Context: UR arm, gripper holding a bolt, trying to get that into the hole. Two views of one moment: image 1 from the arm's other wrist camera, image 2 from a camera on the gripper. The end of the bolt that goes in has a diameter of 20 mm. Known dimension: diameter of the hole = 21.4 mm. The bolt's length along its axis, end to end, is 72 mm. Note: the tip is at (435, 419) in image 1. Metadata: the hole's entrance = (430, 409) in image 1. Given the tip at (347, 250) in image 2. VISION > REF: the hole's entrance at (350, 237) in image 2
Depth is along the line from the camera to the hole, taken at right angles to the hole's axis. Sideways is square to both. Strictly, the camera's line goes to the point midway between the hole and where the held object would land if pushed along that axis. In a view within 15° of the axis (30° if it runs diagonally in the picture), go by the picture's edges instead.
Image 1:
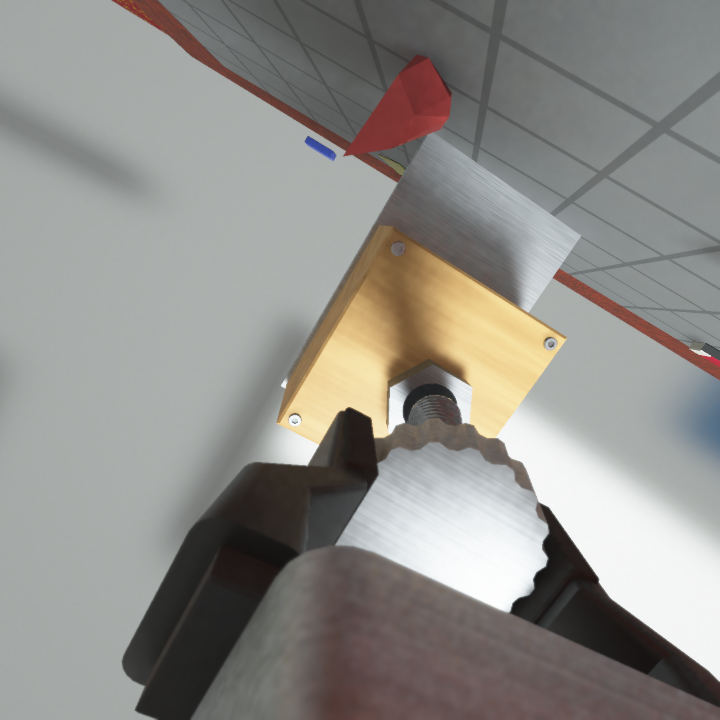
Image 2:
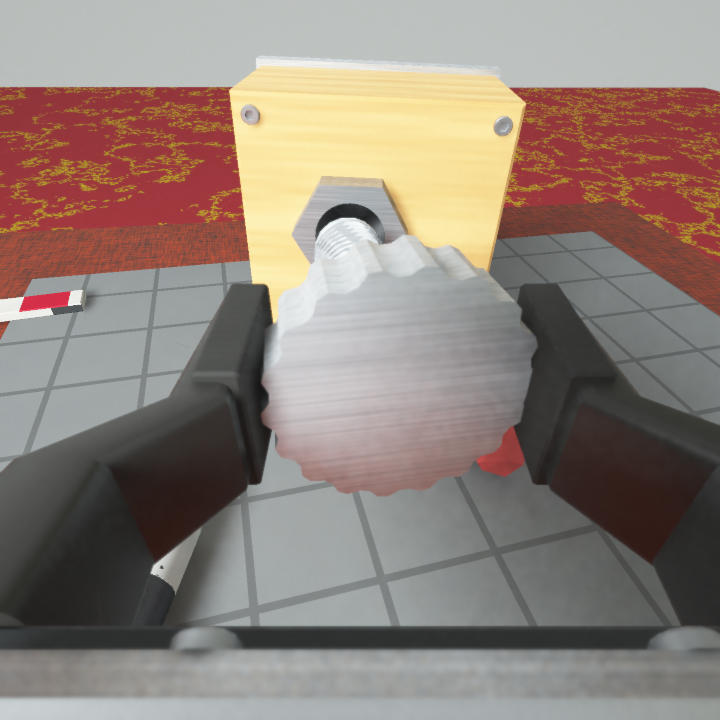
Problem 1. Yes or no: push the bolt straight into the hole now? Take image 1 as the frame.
No. Swing the bolt's tail end 10.1° right and 6.4° away from the camera, pivoting on its tip. Then push it straight in.
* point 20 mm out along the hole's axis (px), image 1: (441, 432)
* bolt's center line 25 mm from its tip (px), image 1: (435, 449)
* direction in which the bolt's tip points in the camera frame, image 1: [0.14, -0.27, 0.95]
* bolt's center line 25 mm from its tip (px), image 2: (360, 285)
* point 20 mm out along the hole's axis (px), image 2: (346, 268)
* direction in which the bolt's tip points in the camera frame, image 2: [-0.16, -0.55, 0.82]
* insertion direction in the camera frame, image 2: [0.03, -0.63, 0.78]
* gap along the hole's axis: 8.6 mm
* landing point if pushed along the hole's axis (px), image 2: (348, 237)
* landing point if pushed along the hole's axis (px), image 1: (430, 410)
